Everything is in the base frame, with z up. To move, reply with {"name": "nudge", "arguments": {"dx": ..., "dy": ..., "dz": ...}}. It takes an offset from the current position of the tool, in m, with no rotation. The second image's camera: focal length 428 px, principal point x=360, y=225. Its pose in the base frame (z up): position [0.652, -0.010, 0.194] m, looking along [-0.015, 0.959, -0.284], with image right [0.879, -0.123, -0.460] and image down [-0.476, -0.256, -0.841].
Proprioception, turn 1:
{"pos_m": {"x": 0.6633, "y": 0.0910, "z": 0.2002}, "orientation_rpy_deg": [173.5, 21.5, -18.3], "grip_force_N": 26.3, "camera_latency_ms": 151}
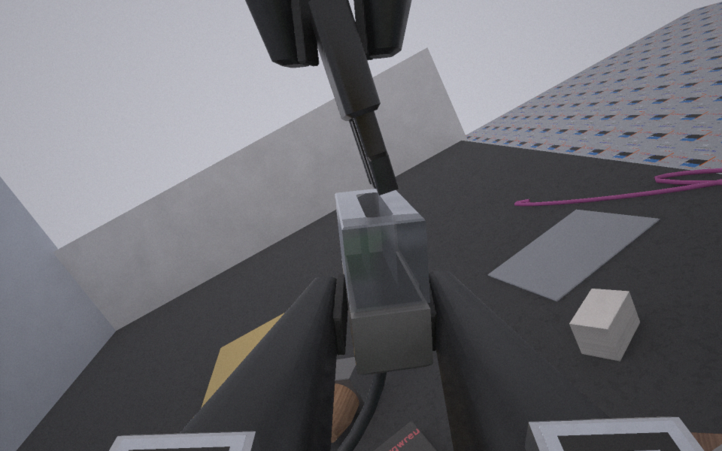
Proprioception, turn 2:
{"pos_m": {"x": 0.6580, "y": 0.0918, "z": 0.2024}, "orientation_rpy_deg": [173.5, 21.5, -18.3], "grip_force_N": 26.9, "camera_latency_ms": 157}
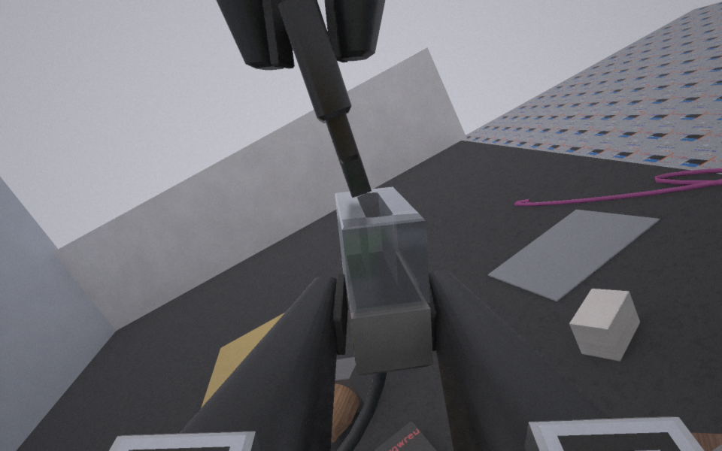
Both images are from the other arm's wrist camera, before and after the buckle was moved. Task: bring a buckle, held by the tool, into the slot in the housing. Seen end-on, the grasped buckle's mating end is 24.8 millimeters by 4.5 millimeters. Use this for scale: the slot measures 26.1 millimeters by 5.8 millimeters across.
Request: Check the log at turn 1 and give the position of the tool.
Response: {"x": 0.6633, "y": 0.0910, "z": 0.2002}
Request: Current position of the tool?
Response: {"x": 0.6580, "y": 0.0918, "z": 0.2024}
